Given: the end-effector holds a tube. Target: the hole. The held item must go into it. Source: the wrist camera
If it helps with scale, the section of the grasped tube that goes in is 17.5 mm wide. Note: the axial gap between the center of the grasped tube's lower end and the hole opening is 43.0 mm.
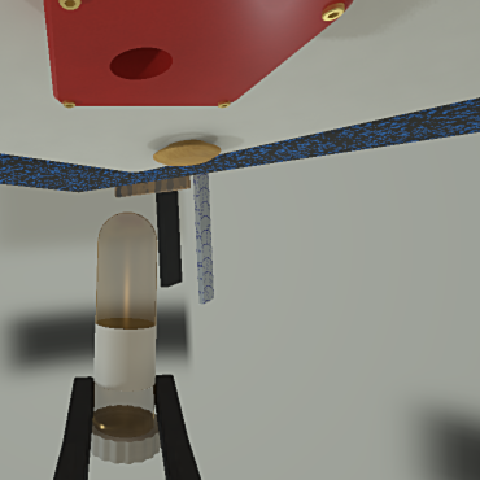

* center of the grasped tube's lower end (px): [128, 212]
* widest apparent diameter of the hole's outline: 63 px
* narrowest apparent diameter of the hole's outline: 31 px
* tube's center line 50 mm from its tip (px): [124, 386]
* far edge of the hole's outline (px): [140, 79]
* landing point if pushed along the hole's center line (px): [120, 64]
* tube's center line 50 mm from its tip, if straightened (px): [137, 379]
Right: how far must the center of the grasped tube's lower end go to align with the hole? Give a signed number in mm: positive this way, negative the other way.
6.1
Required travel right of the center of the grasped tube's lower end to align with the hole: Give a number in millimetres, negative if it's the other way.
6.1
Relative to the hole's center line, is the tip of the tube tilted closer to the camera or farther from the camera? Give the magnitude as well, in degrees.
farther, 5.1°
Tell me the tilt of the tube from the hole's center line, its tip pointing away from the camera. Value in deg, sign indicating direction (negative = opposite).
5.1
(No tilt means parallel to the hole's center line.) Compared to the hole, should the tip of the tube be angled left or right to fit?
Left.
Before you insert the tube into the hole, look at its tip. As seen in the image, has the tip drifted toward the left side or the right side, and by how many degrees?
The right side, 4.1 degrees
